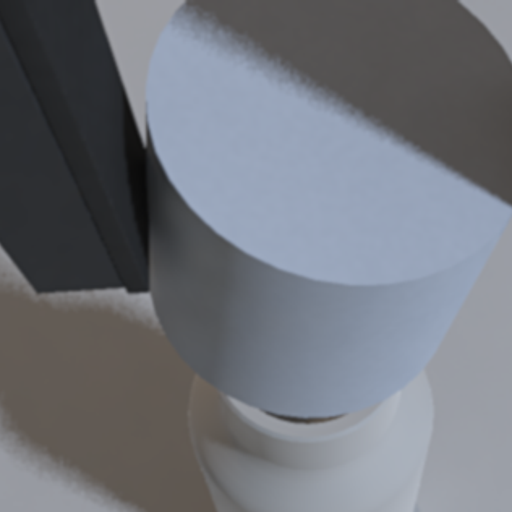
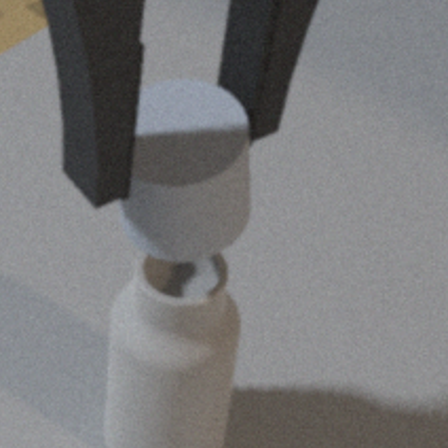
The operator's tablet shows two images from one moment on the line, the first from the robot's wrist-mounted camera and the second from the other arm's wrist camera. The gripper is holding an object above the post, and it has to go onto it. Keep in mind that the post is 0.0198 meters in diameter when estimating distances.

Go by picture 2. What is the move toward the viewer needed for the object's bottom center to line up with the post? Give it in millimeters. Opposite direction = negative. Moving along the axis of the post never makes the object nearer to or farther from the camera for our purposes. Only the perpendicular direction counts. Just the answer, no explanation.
+1
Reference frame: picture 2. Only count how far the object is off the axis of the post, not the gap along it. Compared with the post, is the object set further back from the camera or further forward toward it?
Further back
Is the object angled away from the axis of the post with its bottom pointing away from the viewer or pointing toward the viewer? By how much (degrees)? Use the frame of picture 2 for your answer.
Away, 6°
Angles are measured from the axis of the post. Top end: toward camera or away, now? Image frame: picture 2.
toward
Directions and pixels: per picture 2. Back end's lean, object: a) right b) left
b
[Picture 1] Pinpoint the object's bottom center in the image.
(302, 277)
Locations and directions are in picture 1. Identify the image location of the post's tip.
(307, 349)
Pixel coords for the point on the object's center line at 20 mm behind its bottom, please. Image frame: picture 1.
(339, 137)
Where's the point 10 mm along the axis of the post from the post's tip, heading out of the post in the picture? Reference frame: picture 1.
(304, 303)
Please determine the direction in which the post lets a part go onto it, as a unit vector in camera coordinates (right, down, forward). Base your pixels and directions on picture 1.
[-0.03, 0.31, 0.95]
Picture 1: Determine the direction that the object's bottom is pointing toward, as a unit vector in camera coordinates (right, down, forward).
[-0.19, 0.31, 0.93]
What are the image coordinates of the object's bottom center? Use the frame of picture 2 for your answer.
(185, 209)
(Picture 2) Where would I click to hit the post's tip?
(181, 268)
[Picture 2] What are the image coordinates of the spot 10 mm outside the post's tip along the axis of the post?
(185, 235)
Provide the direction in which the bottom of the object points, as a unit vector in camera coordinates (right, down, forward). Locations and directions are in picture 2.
[0.10, 0.49, 0.87]
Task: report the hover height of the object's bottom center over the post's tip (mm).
17 mm
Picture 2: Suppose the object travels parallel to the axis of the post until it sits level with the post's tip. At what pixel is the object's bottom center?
(179, 266)
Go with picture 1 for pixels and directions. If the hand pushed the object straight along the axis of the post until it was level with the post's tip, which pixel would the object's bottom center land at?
(307, 356)
